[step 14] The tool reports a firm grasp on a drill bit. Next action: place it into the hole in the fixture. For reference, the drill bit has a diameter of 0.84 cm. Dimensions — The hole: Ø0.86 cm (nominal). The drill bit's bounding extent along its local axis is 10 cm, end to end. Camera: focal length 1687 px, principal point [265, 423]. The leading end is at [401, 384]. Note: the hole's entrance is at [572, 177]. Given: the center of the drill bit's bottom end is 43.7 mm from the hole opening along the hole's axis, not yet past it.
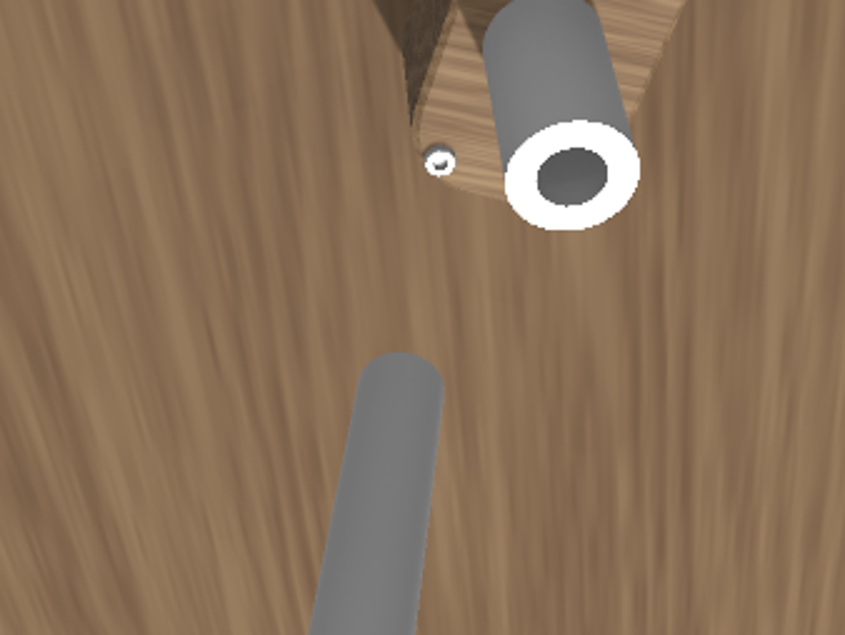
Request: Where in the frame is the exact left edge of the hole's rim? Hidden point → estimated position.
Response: [535, 183]

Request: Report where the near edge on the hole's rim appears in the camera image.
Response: [568, 148]

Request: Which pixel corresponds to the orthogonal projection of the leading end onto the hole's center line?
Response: [629, 436]

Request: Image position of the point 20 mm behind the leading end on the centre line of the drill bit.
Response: [381, 508]

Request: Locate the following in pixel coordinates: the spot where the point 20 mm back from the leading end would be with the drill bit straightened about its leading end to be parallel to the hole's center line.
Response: [414, 537]

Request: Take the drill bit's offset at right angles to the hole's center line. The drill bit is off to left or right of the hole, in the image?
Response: Left

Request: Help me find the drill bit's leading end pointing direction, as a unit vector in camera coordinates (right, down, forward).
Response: [0.15, -0.56, 0.81]

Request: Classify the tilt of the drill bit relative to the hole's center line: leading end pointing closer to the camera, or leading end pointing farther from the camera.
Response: Farther

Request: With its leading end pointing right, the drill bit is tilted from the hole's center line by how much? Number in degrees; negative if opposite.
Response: 7

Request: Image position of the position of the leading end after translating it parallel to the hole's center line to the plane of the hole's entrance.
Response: [379, 127]

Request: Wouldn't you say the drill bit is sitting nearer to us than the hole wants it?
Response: Yes
